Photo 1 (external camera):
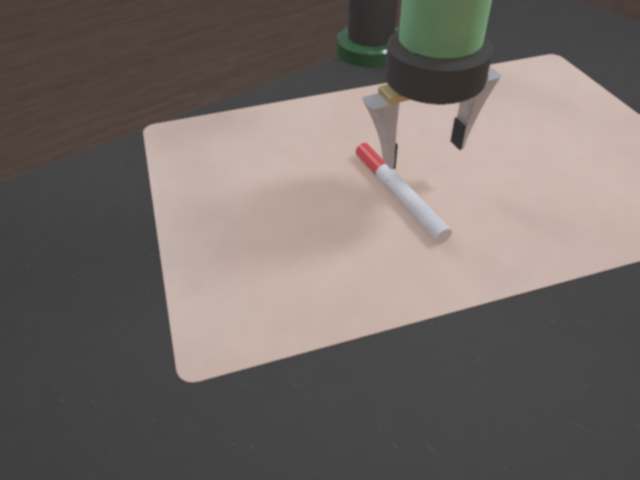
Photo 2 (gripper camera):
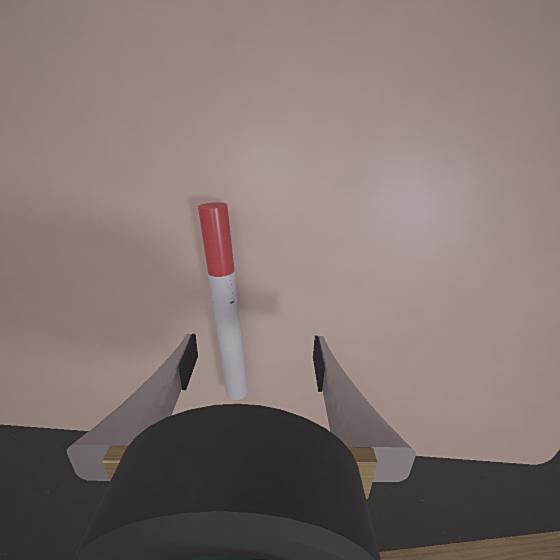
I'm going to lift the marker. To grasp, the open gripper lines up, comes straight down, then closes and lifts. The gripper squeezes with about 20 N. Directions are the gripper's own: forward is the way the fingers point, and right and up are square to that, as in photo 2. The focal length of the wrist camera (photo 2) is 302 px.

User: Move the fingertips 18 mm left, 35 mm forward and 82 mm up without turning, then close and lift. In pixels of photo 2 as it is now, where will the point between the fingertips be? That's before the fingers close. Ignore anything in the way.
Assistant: (225, 182)

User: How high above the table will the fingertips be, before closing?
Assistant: 5 mm

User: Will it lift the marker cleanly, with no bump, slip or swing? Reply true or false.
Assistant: false

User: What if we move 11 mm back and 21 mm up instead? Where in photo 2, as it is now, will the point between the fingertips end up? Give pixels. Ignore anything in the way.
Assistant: (253, 325)

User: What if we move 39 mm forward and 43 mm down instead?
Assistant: (259, 358)

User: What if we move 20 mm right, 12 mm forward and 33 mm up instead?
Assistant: (293, 283)

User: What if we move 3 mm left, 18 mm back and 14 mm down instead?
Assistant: (247, 388)

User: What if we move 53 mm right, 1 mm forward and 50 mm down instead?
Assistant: (339, 408)

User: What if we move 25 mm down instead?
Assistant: (256, 378)
